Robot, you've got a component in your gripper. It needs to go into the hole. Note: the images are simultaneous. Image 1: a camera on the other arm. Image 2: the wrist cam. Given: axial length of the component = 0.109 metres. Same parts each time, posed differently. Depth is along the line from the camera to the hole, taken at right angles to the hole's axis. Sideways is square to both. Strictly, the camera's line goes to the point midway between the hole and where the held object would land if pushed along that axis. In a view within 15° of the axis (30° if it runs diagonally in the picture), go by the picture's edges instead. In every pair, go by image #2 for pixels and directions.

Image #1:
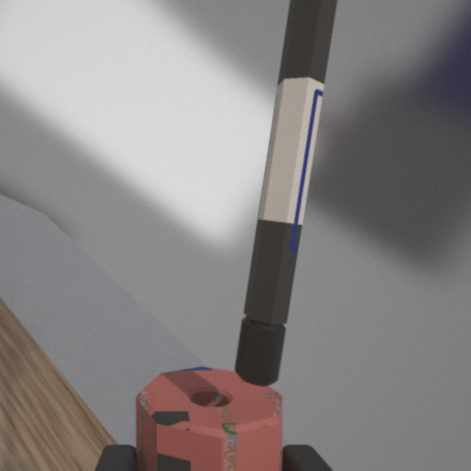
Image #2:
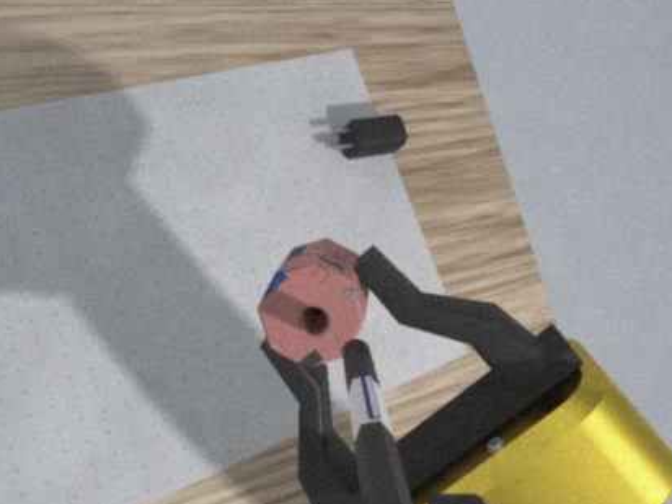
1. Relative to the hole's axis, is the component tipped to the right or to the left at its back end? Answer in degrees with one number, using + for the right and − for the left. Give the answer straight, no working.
6
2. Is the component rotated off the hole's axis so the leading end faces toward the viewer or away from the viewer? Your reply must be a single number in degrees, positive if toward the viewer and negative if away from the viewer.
-5
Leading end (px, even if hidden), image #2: (355, 351)

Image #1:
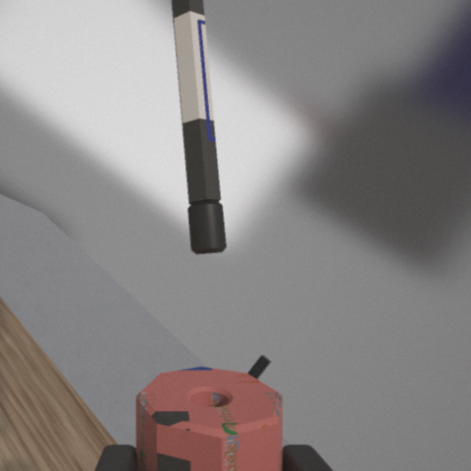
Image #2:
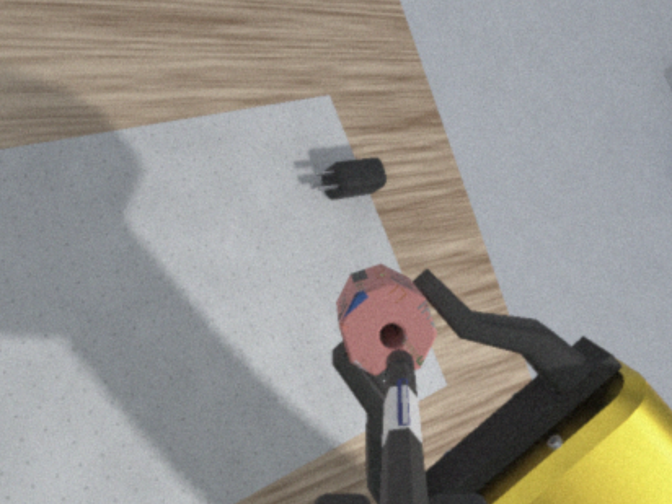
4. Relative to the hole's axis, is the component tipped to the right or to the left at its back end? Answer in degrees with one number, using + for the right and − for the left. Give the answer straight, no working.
-6
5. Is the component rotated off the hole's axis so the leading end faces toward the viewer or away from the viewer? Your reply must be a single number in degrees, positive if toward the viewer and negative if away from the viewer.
-3
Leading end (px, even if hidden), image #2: (399, 362)

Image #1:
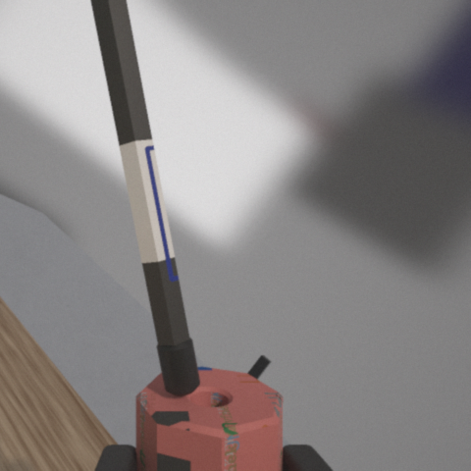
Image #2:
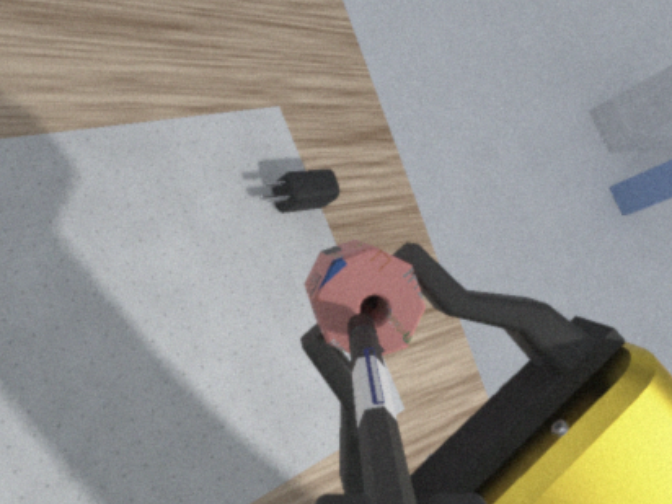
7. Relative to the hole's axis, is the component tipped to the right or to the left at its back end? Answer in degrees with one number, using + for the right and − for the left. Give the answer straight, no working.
-6
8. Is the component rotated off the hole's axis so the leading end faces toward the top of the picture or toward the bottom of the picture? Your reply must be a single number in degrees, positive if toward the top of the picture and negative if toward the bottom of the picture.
10
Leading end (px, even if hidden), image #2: (361, 325)

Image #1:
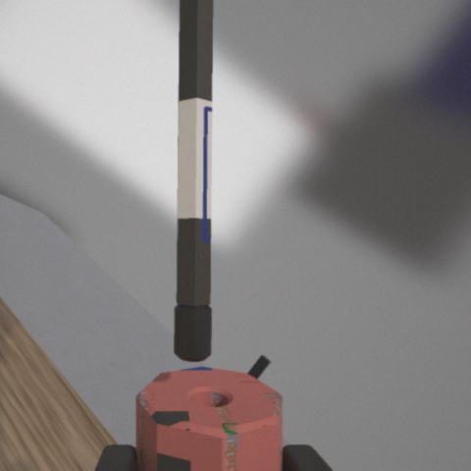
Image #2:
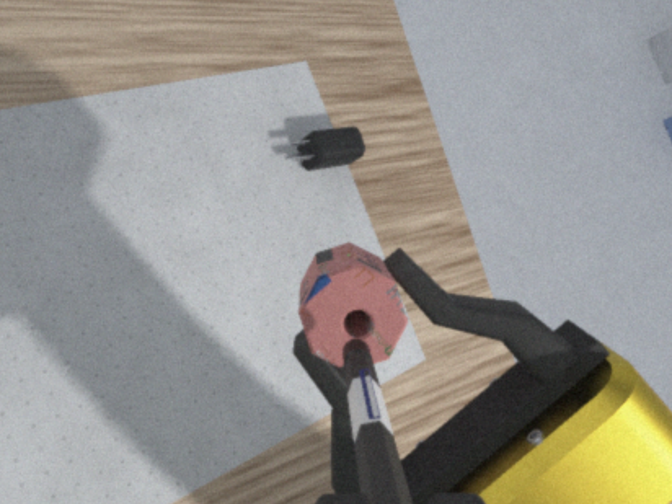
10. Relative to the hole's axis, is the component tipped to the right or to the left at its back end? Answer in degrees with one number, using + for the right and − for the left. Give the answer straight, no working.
0
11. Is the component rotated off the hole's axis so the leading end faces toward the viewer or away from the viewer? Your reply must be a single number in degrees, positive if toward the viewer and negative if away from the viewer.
-2
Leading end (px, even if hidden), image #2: (355, 351)
